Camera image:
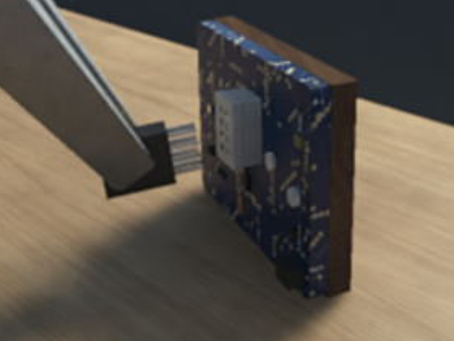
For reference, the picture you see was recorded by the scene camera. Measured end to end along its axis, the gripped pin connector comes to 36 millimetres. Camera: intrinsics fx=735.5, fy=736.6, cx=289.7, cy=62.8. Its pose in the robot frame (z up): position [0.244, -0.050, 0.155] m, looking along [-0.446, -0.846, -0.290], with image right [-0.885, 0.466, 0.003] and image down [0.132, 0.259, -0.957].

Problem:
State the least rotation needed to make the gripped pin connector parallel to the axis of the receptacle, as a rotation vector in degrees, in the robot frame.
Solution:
[0, -7, 12]

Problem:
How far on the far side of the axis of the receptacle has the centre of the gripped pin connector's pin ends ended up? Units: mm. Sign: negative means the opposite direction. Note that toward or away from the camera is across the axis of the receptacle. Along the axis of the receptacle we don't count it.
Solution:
6

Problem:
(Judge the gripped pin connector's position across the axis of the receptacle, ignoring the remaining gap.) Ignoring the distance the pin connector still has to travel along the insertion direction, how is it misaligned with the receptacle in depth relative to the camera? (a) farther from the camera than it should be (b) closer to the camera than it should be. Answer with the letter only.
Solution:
a

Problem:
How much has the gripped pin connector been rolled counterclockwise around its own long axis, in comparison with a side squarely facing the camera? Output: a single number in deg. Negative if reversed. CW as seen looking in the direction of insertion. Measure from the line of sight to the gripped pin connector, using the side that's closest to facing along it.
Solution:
-25
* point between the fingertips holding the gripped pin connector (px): (135, 168)

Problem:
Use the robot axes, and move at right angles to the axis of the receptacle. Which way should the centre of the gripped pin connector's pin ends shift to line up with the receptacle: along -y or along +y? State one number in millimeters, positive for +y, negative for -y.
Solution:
4

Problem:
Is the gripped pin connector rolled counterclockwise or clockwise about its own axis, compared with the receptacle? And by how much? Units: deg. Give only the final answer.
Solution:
0 deg
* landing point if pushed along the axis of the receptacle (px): (220, 141)
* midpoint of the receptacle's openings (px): (224, 130)
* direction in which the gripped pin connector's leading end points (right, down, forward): [0.96, -0.19, 0.22]
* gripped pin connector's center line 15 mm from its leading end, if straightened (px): (160, 153)

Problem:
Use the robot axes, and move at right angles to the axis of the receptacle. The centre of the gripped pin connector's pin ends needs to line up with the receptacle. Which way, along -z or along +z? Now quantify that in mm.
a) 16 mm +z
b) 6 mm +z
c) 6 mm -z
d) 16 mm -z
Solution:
b
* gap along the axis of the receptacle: 9 mm
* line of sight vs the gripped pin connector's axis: 86 deg

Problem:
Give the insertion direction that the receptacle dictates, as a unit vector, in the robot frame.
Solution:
[-1.00, 0.00, 0.00]
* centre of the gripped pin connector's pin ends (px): (198, 145)

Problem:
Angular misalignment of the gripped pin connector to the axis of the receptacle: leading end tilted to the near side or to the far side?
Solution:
near side

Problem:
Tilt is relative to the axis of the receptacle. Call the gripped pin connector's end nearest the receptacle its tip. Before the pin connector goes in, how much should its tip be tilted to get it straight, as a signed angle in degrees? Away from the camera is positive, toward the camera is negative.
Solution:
+14°
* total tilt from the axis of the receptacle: 14 deg
